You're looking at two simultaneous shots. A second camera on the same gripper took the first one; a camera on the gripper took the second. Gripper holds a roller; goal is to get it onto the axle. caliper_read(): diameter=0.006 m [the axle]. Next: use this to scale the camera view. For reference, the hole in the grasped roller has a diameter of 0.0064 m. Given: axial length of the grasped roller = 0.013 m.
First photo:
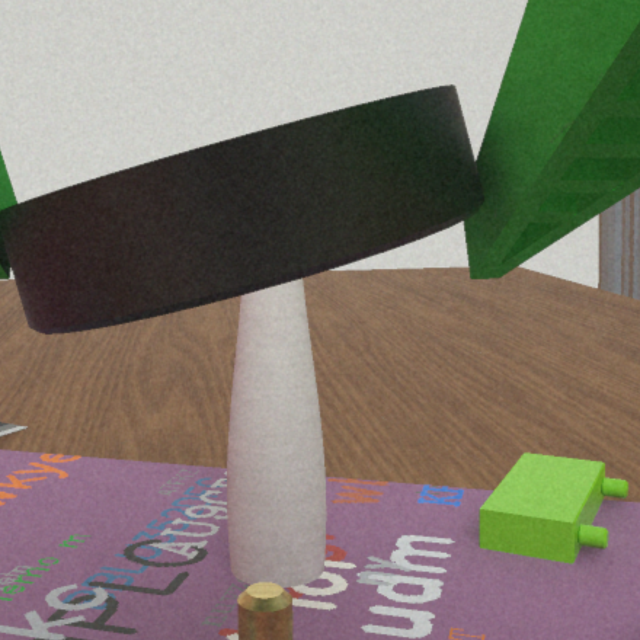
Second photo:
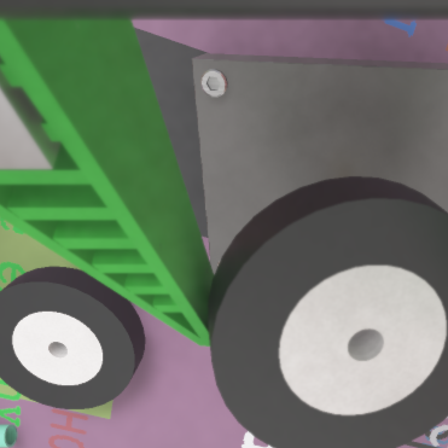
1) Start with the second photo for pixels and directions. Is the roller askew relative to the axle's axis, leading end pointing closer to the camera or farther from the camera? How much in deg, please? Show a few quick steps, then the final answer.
Leading end at (346, 309)
10 mm back along its center line: (361, 336)
If it were straight, that would be at (346, 336)
The difference has a component of 0.8 px farther from the camera
At about 5.0 px/mm, that's 0.8 / 5.0 = 0.2 mm
Its tail end leans asin(0.2 / 10) = 1° that way, so its leading end points closer to the camera
So: Closer, 1°
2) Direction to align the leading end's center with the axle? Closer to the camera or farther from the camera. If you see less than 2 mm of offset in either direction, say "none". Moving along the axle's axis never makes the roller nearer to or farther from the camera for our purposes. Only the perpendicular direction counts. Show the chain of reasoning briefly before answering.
The second photo: leading end at (346, 309), axle at (344, 226)
The first photo: leading end at (256, 265), axle at (264, 590)
Let g be the gap along the axis, d the offset away from the second photo's camera, and s the offset to the right in the second photo
s ≈ 0.1 mm
In the second photo it looks 15.4 mm out along the axis: 0.33 g + 0.94 d = 15.4
In the first photo it looks 33.6 mm out along the axis: 0.91 g + 0.41 d - 0.01 s = 33.6
Solving: g = 35.1 mm, d = 4.1 mm
So: Closer
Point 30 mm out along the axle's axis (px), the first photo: (259, 317)
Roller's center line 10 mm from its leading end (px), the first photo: (232, 177)
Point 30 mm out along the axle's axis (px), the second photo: (345, 279)
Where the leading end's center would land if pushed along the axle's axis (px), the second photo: (345, 241)
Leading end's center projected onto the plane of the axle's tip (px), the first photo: (262, 574)
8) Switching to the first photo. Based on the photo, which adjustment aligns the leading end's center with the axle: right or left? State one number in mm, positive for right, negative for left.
0.2
